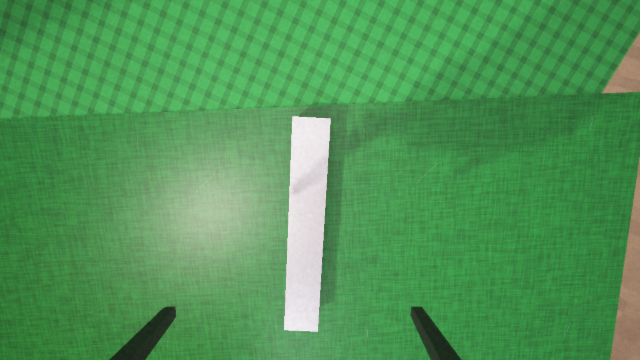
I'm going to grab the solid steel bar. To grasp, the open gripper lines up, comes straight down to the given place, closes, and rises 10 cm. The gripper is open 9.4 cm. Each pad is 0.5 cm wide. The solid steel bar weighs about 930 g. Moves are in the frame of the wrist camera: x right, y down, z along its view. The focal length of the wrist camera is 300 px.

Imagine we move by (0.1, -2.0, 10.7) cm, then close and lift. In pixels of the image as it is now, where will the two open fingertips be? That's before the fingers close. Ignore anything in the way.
(245, 223) and (369, 223)

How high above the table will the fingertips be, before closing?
1.4 cm

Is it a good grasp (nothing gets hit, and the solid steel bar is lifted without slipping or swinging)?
Yes.
